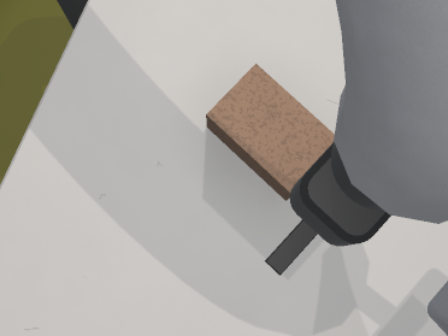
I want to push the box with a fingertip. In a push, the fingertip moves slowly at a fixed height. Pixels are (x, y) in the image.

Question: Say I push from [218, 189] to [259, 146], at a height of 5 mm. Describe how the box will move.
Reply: It slides along with almost no turn.
